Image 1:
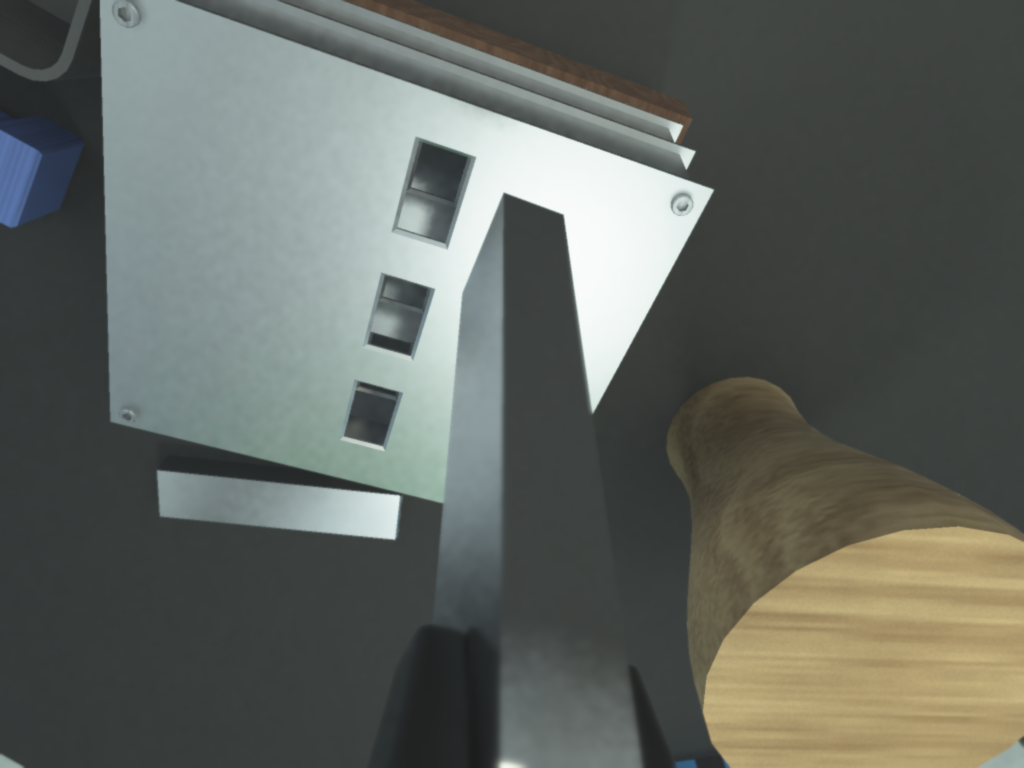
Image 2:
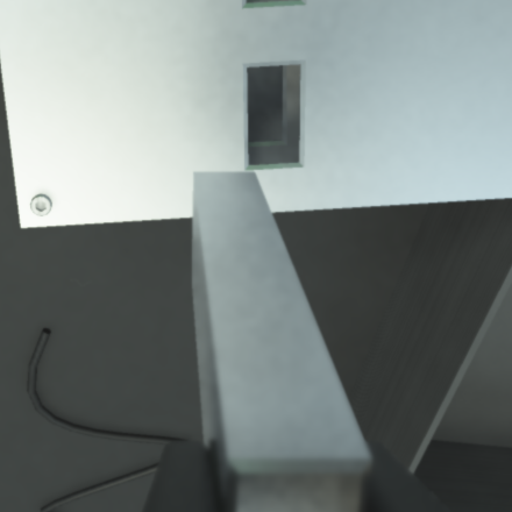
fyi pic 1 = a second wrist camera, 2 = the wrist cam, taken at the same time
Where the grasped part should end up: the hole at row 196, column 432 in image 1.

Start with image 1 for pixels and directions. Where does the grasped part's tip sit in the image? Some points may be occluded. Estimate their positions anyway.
(511,253)
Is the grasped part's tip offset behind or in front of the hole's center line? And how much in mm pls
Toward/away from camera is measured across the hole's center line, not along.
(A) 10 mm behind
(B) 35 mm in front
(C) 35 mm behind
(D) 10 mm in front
D
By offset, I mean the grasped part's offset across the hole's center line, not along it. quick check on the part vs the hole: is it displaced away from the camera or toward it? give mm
toward the camera, 10 mm
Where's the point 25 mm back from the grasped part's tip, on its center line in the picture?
(512,331)
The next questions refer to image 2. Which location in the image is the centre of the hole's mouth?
(274,116)
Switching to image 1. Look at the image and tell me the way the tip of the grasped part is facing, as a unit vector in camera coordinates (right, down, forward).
[-0.01, -0.64, 0.77]
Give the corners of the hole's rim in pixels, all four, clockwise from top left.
(418,141), (471,159), (444,245), (396,230)
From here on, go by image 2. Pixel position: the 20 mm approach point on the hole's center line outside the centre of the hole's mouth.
(289,134)
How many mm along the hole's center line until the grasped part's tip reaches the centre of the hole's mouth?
40 mm
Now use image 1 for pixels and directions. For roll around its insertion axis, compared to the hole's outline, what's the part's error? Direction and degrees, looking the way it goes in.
Clockwise 3°
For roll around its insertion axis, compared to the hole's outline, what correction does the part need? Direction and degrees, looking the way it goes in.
Counterclockwise 3°
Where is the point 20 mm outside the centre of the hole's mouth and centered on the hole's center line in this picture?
(421,234)
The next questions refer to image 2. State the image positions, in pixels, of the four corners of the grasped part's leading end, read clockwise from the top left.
(197,174), (249,174), (246,276), (195,276)
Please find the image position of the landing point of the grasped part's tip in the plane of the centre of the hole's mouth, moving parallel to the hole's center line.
(205,173)
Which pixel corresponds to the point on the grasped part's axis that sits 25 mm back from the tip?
(231,273)
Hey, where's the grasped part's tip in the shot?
(222,226)
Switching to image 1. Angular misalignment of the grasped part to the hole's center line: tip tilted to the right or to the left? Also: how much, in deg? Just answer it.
2° left
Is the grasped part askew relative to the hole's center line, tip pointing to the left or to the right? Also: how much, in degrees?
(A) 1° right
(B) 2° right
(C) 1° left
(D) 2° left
D
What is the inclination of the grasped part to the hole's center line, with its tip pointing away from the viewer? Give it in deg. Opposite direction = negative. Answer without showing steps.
-1
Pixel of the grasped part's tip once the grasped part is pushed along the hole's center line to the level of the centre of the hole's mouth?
(516,169)
